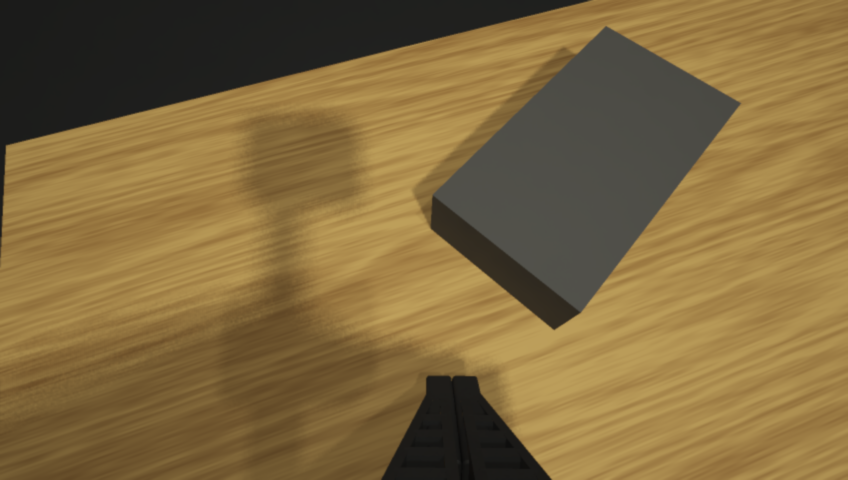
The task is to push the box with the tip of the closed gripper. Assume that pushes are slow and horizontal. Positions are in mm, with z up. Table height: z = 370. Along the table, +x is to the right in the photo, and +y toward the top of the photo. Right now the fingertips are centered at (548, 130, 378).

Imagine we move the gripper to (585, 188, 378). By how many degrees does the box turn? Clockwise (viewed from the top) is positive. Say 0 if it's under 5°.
0
